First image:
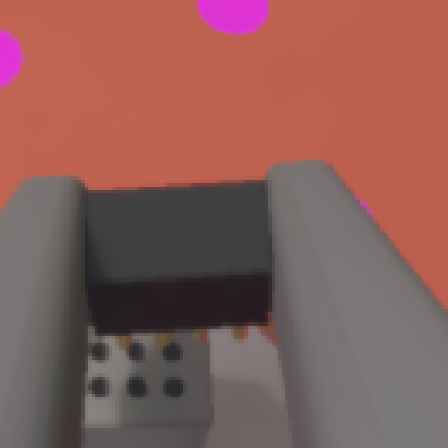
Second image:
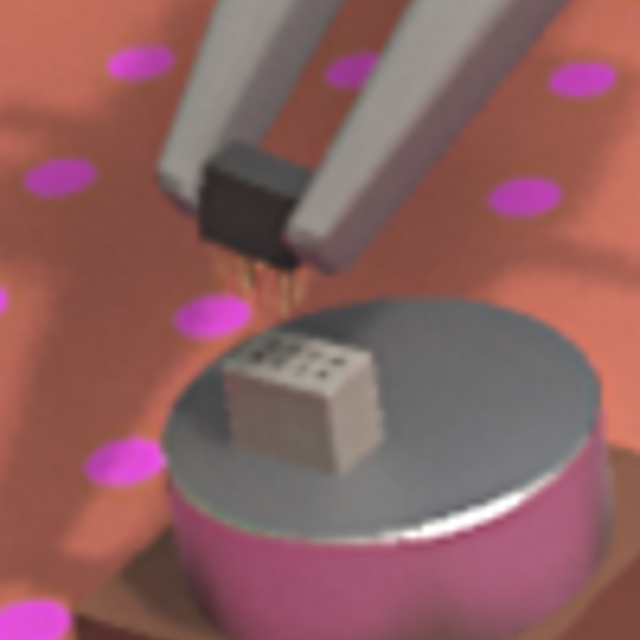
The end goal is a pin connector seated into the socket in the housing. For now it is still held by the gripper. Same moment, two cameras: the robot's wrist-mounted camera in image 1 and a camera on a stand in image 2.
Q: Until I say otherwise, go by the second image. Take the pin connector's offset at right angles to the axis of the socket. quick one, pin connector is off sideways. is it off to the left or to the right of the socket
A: to the left
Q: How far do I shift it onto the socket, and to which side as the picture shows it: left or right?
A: 3.8 mm to the right
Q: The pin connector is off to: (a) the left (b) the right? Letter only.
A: a
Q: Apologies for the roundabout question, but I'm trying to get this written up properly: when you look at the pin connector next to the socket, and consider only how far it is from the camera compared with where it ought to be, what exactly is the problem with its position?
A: It's too far from the camera
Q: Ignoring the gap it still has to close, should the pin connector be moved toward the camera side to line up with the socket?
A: Yes
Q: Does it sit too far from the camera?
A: Yes.
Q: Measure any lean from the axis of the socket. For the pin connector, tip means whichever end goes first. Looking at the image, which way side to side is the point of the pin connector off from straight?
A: Left
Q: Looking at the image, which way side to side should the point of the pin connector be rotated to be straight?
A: Right
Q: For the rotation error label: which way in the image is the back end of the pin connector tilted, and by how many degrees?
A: Right, 10.7°
